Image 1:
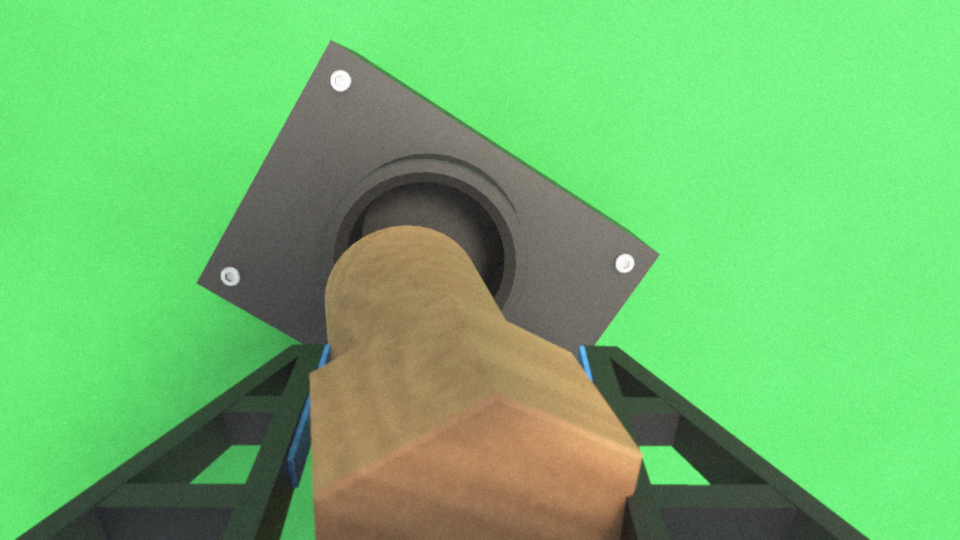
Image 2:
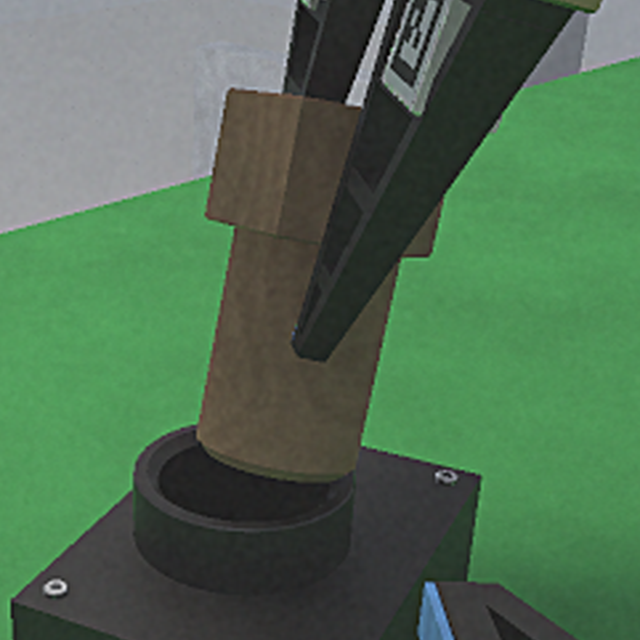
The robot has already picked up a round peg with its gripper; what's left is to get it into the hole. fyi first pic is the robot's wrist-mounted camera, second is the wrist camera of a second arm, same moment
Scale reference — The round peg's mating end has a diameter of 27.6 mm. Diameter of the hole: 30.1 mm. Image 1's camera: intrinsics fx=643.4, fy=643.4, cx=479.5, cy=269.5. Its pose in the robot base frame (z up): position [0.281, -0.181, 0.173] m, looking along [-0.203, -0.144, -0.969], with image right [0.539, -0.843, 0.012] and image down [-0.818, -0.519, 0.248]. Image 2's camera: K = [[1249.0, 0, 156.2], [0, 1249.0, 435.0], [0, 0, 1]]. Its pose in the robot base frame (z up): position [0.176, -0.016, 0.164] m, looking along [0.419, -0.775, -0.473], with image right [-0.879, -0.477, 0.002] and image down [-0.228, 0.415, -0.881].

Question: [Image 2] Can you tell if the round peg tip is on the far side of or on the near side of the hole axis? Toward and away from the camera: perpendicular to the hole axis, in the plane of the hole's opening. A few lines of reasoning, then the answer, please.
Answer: Image 2: tip at [273, 460], hole at [244, 470]
Image 1: tip at [402, 292], hole at [424, 263]
Let g be the gap along the axis, d the offset away from image 2's camera, and s the offset to the right in image 2
s ≈ 5.0 mm
In image 2 it looks 1.9 mm out along the axis: 0.87 g + 0.5 d - 0.01 s = 1.9
In image 1 it looks -2.5 mm across the axis (right is positive): 0.99 d + 0.13 s = -2.5
Solving: g = 4.1 mm, d = -3.2 mm
So: near side
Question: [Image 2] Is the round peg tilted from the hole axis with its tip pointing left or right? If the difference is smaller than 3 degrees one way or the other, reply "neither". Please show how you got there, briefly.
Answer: Tip at [273, 460]
50 mm back along its center line: [333, 164]
If it were straight, that would be at [288, 172]
The difference has a component of 46.5 px right
At about 6.44 px/mm, that's 46.5 / 6.44 = 7.2 mm
Its tail end leans asin(7.2 / 50) = 8° that way, so its tip points left
So: left
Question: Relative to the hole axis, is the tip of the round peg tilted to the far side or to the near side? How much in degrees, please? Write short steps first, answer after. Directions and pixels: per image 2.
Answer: If it were straight, the round peg would be seen about 61° from end-on
It's seen about 76° from end-on
Its tail end leans 76 - 61 = 15° to the far side, so its tip points to the near side
So: 15 degrees to the near side
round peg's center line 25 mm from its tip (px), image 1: [425, 367]
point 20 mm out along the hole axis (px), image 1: [416, 294]
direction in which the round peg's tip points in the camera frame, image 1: [-0.25, -0.42, 0.88]
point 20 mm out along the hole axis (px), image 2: [248, 366]
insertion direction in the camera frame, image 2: [0.00, 0.88, 0.47]
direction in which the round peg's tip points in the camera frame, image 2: [-0.17, 0.96, 0.23]
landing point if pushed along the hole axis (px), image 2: [272, 480]
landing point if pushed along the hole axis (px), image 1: [404, 286]
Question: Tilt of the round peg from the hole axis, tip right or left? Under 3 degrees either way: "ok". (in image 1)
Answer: left
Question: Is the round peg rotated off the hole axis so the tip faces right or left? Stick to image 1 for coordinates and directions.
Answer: left
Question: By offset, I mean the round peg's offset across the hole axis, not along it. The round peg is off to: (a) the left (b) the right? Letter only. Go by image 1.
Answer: a
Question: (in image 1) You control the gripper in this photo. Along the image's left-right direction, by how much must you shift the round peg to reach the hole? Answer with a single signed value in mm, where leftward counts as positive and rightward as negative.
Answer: -2.3 mm
